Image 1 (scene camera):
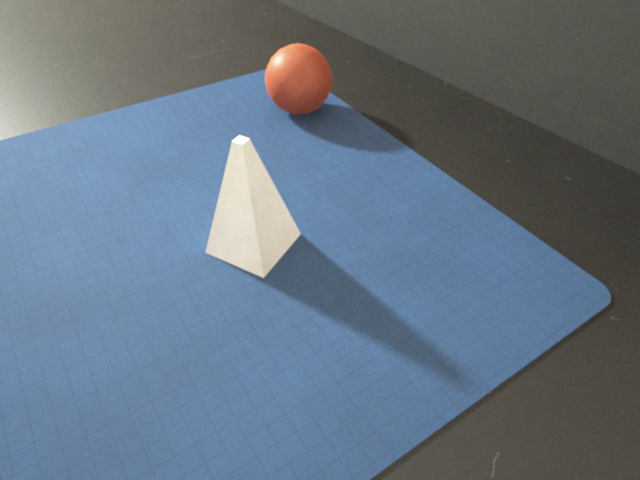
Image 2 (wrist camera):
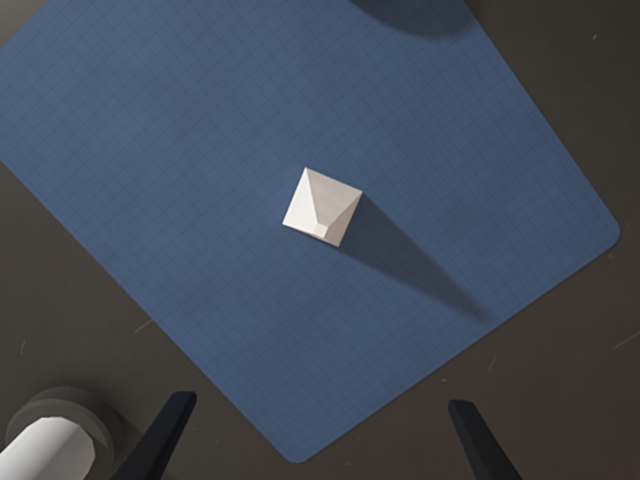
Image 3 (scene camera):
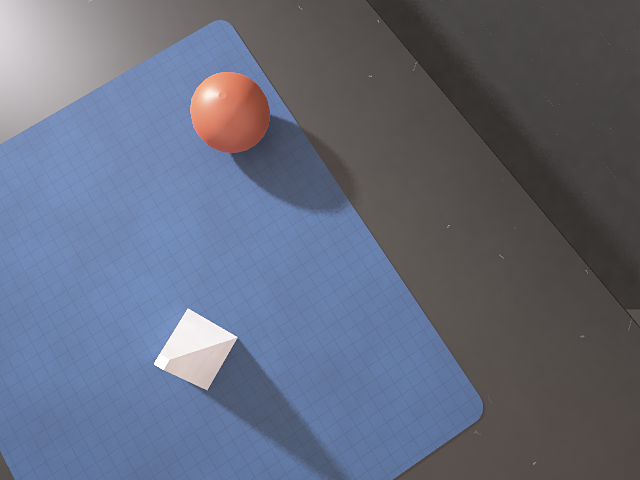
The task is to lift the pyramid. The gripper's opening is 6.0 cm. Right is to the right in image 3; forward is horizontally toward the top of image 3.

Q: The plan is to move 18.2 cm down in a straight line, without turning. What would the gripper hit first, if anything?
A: Nothing
